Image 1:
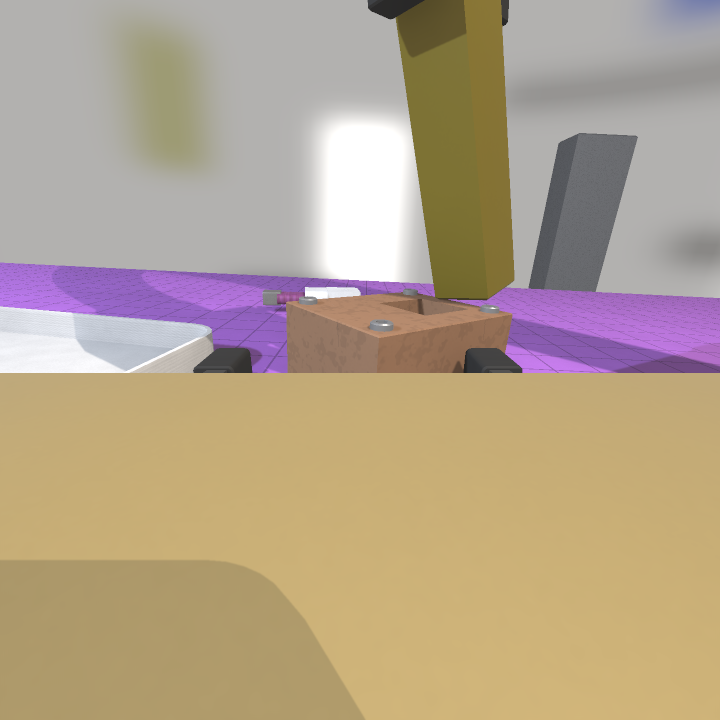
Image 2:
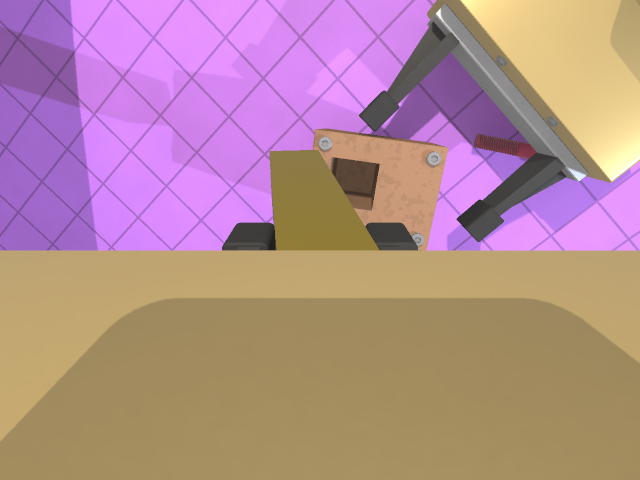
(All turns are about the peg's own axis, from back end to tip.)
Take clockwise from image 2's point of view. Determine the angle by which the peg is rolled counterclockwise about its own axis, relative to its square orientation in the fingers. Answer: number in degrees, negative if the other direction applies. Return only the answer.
0.1
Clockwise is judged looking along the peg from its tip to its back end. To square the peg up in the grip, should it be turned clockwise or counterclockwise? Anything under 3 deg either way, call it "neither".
neither
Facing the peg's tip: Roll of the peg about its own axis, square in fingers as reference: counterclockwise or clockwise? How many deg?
clockwise, 0.1 deg
